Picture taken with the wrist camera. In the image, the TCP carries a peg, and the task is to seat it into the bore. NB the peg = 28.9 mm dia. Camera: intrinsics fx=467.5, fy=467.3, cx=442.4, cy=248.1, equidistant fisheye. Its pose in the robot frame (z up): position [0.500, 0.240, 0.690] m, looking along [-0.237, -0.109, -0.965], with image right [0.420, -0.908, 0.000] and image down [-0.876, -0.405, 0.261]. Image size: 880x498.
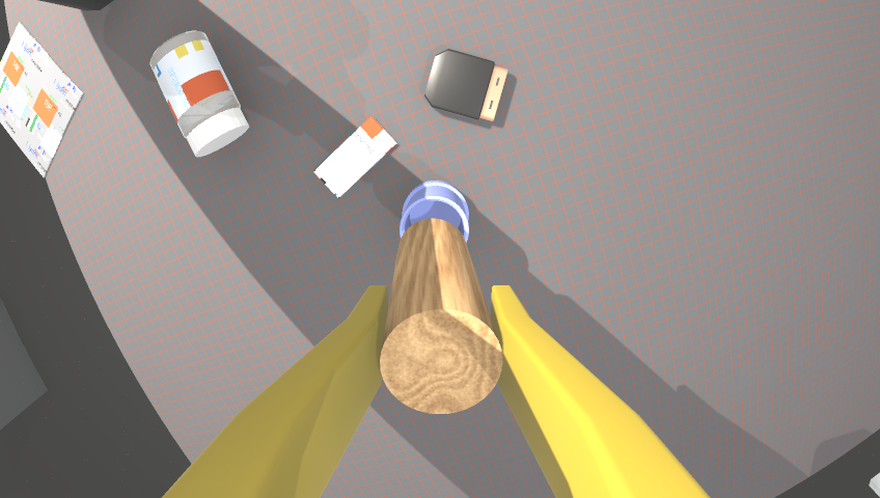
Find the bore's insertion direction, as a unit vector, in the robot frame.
[0.00, 0.00, -1.00]

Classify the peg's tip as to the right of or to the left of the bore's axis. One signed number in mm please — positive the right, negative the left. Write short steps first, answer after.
Leading end at (432, 252), bore at (434, 230)
Gap along the axis ≈ 40.1 mm
Pushed straight in, it lands at (434, 230)
Its miss has a component of 0.1 px to the right
Scale that way ≈ 2.0 px/mm
Offset = 0.1 / 2.0 = 0.0 mm
Answer: 0.0

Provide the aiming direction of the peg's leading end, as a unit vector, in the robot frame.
[0.00, 0.05, -1.00]

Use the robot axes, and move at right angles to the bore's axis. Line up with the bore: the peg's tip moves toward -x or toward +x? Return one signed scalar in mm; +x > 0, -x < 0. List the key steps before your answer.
Move to the right ≈ 0.0 mm, along [0.42, -0.91, 0.00]
Move toward the bottom of the picture ≈ 0.0 mm, along [-0.91, -0.42, 0.00]
x: 0.0 × 0.42 + 0.0 × -0.91 = 0.0 mm
Answer: 0.0

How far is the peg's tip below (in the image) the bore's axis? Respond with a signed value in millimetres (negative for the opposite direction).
0.0

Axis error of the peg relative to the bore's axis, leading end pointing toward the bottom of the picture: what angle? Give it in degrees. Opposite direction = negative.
-1

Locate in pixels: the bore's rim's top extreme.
(434, 201)

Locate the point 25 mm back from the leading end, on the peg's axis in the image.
(434, 271)

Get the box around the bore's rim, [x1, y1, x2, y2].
[404, 201, 464, 259]

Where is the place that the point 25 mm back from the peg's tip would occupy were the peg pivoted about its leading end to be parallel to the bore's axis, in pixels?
(431, 270)

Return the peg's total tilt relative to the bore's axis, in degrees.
3
